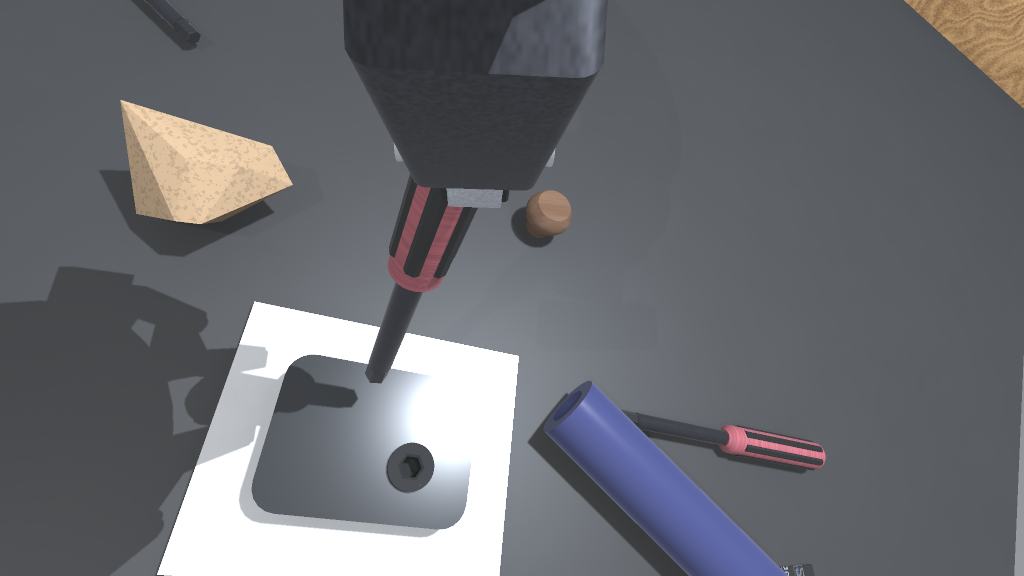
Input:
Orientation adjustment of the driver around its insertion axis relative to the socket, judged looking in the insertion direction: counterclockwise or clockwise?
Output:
clockwise
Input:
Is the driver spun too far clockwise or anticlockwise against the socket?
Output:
anticlockwise
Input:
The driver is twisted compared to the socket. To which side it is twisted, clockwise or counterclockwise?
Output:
Counterclockwise
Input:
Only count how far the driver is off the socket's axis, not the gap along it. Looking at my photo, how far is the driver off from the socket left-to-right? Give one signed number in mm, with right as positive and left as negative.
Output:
-20.8 mm
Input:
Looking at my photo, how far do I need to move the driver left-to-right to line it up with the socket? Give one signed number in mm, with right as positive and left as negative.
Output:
+20.8 mm
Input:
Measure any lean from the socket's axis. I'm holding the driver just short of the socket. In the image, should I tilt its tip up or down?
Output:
Up
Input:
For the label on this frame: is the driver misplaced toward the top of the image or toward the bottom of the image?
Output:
Top
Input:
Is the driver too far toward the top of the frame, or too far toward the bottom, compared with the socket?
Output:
Too far toward the top
